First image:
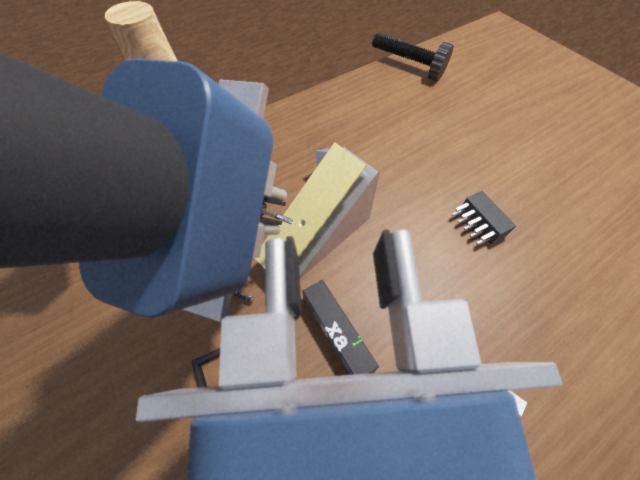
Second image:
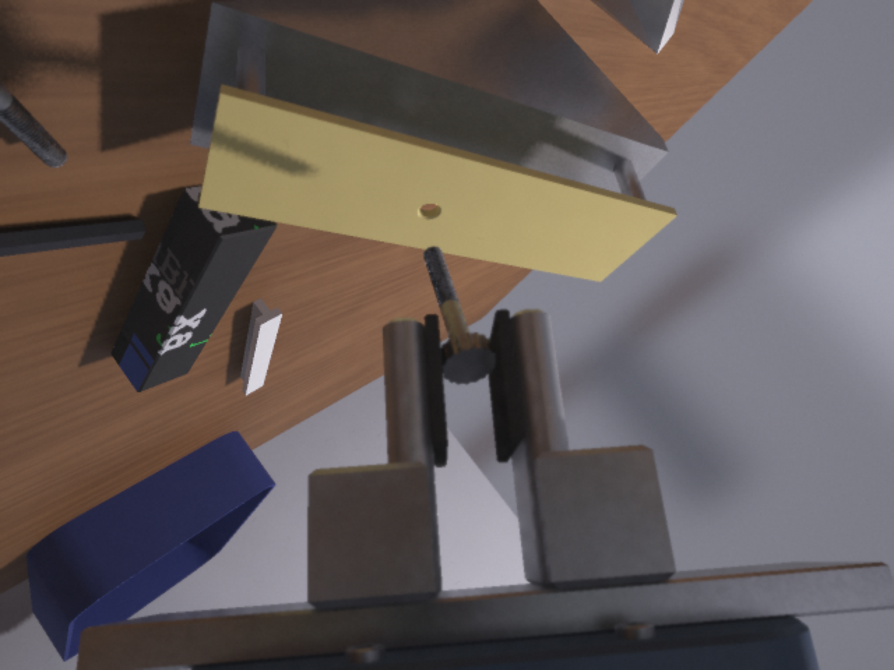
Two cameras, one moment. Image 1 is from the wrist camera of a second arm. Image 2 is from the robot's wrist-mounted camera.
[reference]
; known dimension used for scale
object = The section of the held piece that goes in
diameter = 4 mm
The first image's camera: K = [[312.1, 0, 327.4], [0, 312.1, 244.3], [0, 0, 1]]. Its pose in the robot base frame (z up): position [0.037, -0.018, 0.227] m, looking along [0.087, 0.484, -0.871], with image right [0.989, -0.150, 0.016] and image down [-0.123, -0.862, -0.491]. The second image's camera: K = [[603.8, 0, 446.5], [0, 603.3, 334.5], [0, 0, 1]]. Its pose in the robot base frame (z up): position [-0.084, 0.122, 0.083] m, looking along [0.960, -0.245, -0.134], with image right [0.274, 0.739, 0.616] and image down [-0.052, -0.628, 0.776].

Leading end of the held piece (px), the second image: (432, 253)
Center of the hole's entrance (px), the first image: (302, 223)
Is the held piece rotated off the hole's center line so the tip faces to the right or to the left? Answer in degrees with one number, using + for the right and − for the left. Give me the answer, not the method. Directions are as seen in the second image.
-7
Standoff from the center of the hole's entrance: 12.3 mm
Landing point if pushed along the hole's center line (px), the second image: (425, 206)
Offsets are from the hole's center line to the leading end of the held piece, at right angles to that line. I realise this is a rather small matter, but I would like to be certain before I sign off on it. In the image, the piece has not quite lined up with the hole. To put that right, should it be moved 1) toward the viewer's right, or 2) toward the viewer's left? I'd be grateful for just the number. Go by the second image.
1
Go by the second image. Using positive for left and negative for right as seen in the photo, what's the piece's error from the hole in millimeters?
+0.7 mm
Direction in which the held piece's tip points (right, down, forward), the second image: [-0.22, -0.72, 0.66]
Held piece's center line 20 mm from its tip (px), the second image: (455, 322)
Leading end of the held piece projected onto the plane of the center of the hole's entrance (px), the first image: (299, 223)
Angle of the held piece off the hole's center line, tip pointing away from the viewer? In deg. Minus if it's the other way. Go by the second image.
13
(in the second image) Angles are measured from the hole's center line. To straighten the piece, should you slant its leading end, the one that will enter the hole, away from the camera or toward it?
toward
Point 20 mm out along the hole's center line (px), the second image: (441, 289)
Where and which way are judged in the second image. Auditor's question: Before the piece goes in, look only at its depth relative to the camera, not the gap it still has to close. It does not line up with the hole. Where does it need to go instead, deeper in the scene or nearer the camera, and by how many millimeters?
Deeper in the scene, 2.0 mm
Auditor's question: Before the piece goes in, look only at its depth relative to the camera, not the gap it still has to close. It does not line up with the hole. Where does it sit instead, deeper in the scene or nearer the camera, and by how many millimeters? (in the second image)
Nearer the camera, 2.0 mm
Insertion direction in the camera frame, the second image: [-0.13, -0.87, 0.47]
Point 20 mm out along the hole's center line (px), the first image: (287, 219)
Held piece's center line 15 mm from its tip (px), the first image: (275, 215)
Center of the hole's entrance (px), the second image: (429, 211)
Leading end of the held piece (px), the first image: (291, 221)
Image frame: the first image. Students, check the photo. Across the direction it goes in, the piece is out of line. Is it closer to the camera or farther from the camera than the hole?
Farther
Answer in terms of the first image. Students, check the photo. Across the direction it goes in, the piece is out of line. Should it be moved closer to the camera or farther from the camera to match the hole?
Closer
